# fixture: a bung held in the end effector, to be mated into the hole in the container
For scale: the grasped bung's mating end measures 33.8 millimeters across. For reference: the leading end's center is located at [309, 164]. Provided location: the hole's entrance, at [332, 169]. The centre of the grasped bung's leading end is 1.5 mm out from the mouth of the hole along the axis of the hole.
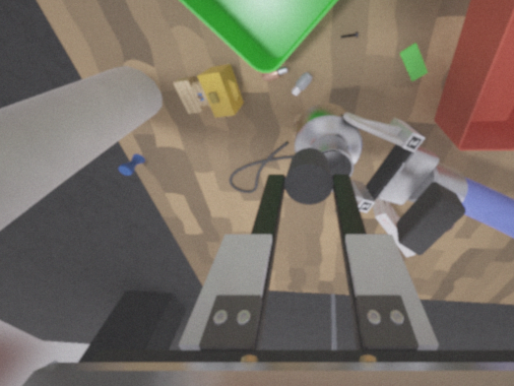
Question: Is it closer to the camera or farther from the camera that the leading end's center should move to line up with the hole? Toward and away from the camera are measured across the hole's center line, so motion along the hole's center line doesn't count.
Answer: Farther
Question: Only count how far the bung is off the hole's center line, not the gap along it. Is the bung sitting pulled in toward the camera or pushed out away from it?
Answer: Pulled in toward the camera, 7.0 mm.
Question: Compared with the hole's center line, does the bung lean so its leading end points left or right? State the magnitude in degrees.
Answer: 1° right
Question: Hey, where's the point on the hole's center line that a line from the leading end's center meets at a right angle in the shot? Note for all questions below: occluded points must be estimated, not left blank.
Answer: [332, 169]
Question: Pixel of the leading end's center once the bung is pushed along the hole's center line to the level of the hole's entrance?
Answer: [309, 164]
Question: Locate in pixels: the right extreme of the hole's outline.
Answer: [351, 167]
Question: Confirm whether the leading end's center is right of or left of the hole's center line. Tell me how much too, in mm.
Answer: 18.9 mm left
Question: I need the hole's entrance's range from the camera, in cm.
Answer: 19.7 cm
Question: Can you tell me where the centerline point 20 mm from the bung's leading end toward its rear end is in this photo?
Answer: [308, 177]
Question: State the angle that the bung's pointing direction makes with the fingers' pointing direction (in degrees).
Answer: 1
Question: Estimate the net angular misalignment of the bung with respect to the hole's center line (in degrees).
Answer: 1
